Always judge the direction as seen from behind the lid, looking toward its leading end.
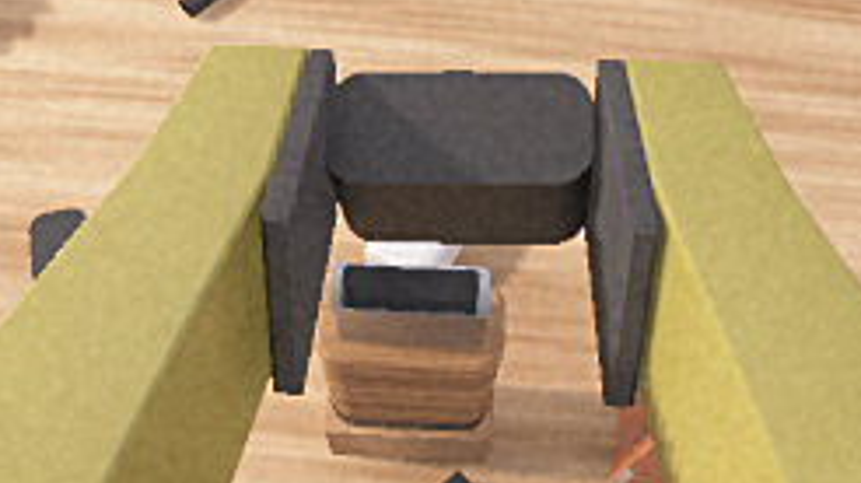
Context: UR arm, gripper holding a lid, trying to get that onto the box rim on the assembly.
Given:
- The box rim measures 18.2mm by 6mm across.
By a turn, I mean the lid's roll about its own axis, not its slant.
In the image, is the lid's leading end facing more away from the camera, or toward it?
away
